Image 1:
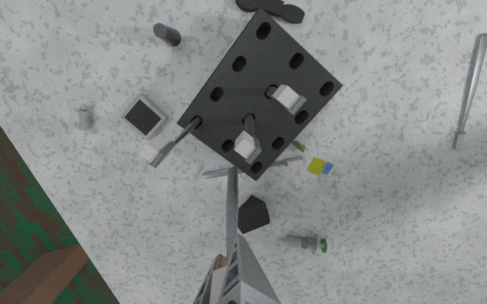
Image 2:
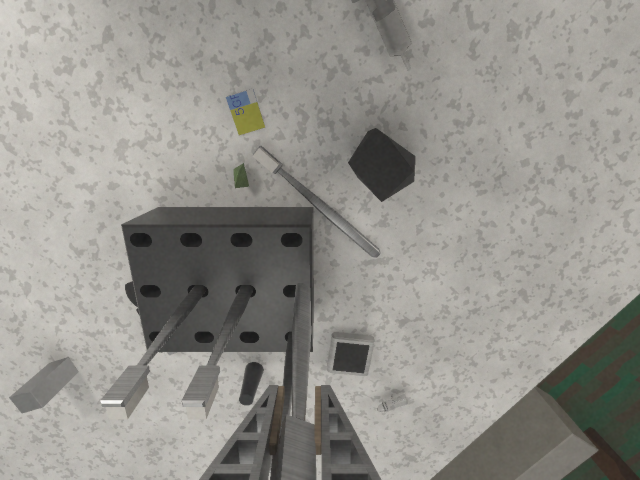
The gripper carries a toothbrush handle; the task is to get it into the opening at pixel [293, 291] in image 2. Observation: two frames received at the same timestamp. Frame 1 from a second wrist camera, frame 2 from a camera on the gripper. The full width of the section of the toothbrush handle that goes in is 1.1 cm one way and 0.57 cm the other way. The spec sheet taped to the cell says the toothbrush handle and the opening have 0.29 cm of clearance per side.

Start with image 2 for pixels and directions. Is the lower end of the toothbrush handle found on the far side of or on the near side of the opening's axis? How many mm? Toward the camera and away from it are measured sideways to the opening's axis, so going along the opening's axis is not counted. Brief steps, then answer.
Image 2: leading end at (303, 285), opening at (293, 291)
Image 1: leading end at (232, 168), opening at (227, 145)
Let g be the gap along the axis, d the offset away from image 2's camera, and s the offset to the right in image 2
s ≈ 7.0 mm
In image 2 it looks -5.0 mm out along the axis: 0.47 g + 0.88 d - 0.02 s = -5.0
In image 1 it looks 22.4 mm out along the axis: 0.31 g - 0.53 d + 0.79 s = 22.4
Solving: g = 23.5 mm, d = -18.1 mm
Answer: Near side, 18.1 mm
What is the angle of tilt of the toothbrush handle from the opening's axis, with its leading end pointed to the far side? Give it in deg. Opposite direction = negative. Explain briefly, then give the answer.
If it were straight, the toothbrush handle would be seen about 27° from end-on
It's seen about 23° from end-on
Its tail end leans 27 - 23 = 4° to the near side, so its leading end points to the far side
Answer: 4
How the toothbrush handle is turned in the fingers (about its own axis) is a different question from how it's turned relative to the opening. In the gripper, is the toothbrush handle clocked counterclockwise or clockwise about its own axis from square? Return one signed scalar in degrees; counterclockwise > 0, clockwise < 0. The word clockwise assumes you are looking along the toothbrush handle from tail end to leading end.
-25
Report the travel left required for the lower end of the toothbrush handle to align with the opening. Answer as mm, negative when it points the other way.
7.0
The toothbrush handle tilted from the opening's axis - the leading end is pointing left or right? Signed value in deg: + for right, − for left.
-1
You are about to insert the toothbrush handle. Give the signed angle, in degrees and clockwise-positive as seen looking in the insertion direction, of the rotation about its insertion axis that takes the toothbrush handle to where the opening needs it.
-26°
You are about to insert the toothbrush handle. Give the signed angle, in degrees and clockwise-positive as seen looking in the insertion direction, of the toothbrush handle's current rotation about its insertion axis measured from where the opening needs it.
+26°
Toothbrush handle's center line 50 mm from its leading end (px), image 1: (232, 195)
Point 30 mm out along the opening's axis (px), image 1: (225, 154)
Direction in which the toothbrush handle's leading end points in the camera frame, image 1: [-0.03, -0.39, 0.92]
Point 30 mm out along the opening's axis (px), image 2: (289, 310)
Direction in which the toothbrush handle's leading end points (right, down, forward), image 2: [-0.04, -0.25, 0.97]
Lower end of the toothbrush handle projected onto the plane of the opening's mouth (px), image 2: (304, 272)
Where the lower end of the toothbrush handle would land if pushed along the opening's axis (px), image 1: (233, 160)
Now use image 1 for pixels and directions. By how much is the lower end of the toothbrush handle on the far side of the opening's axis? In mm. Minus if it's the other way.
16.5
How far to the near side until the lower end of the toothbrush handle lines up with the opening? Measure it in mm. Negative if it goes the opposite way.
16.5
